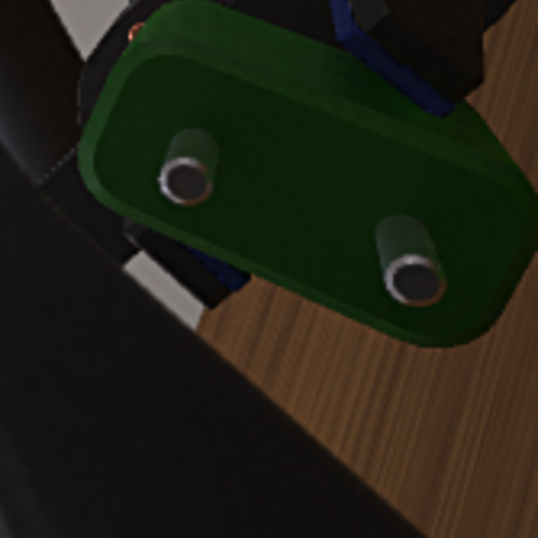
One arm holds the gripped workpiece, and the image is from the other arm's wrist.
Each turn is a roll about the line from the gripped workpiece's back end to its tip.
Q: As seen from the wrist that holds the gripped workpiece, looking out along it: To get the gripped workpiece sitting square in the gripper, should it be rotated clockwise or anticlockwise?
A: Anticlockwise
